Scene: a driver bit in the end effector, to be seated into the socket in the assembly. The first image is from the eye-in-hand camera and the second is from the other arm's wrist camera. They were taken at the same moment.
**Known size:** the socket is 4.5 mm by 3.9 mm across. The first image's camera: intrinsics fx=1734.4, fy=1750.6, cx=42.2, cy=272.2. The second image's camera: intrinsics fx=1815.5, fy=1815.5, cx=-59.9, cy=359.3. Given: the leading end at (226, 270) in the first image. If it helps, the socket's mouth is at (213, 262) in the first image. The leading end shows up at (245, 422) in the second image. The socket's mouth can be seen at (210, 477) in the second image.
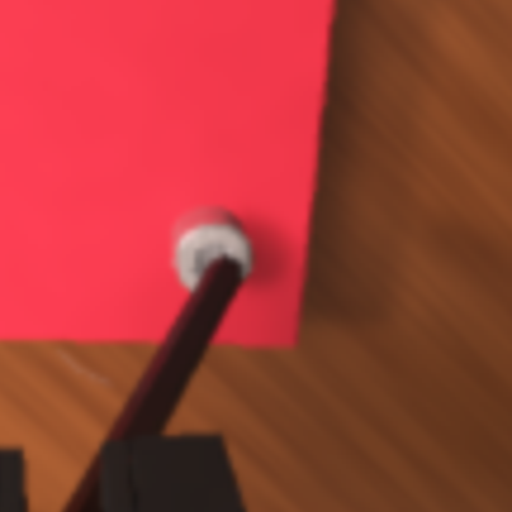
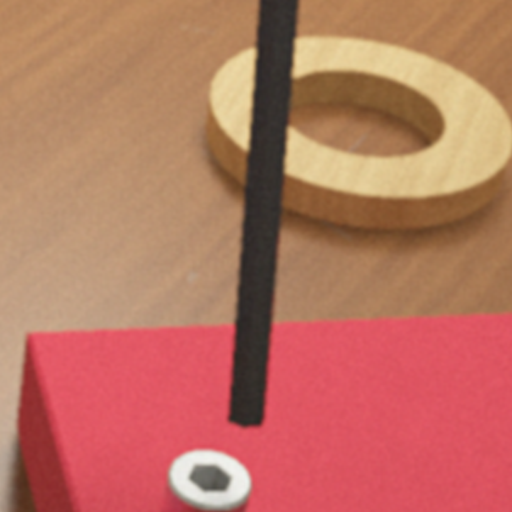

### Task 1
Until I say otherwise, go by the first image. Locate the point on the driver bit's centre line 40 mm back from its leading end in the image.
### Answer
(123, 455)

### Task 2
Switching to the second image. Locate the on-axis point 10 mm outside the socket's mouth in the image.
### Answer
(226, 401)

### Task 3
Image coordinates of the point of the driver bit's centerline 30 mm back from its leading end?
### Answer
(270, 117)

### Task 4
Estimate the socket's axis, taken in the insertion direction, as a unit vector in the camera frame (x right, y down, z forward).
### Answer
[-0.06, 0.77, 0.63]

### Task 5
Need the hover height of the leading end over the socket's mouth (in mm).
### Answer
7.4 mm

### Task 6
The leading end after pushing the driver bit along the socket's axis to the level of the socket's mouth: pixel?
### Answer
(233, 478)

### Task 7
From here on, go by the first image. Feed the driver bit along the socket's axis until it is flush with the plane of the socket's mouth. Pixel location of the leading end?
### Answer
(218, 242)

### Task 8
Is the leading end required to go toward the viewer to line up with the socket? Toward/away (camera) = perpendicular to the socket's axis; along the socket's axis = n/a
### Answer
No

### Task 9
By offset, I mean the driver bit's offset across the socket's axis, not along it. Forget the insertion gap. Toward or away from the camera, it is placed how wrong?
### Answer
Too much toward the camera

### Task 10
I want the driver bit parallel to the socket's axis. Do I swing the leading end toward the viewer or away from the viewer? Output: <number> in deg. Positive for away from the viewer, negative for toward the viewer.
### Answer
-6

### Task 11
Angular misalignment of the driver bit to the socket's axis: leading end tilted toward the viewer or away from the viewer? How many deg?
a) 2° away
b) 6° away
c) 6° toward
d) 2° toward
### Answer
b

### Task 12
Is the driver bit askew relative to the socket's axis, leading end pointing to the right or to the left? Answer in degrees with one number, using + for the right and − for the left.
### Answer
17

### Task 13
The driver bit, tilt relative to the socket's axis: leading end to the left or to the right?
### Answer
Right

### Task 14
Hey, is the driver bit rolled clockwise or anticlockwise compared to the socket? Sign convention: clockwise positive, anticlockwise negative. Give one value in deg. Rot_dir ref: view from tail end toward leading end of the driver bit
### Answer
-5

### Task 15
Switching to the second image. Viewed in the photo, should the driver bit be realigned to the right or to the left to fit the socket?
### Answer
Left

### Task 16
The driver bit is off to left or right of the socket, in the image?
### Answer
Right
